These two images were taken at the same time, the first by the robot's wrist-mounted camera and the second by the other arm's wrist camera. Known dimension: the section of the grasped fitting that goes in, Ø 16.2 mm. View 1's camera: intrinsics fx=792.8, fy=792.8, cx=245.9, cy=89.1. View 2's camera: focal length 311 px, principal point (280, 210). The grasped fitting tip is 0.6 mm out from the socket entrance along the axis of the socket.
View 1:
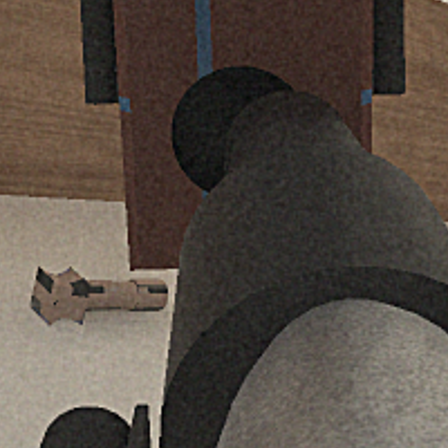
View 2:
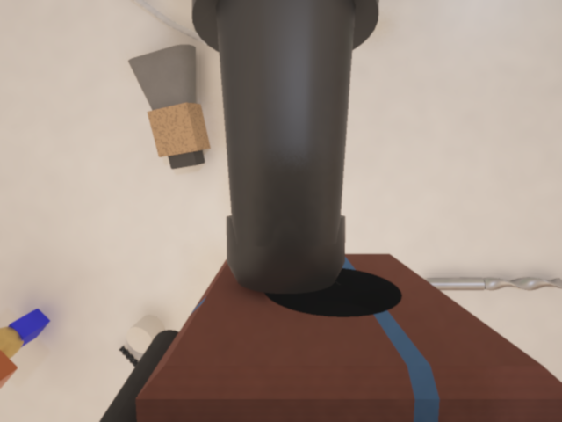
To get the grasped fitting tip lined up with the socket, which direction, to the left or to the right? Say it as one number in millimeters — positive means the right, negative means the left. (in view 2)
6
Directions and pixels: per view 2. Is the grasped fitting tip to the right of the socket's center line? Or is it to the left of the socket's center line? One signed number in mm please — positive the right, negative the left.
-6
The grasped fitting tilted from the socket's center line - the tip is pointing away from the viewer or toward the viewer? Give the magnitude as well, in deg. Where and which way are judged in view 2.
4.1° toward
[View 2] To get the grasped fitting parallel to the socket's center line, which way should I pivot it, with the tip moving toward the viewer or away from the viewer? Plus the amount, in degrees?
4.1° away
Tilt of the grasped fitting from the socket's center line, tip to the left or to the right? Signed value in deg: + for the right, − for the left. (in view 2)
0.6
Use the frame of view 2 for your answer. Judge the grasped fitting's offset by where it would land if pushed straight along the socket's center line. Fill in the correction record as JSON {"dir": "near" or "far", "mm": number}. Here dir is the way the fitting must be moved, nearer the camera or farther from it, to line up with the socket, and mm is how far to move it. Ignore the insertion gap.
{"dir": "near", "mm": 1}
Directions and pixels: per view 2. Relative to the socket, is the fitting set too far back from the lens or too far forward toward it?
Too far back from the lens, 1 mm.
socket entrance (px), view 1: (240, 134)
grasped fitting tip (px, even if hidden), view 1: (286, 144)
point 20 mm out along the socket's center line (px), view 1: (242, 182)
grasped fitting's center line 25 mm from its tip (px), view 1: (304, 227)
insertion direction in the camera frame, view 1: [-0.02, -0.20, 0.98]
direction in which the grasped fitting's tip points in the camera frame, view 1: [-0.02, -0.27, 0.96]
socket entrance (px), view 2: (330, 286)
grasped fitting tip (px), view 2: (285, 278)
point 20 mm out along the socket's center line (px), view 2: (332, 135)
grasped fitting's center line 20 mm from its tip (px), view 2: (285, 133)
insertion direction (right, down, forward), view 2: [0.00, 0.99, 0.12]
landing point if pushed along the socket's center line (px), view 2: (285, 283)
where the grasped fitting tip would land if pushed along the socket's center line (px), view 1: (286, 142)
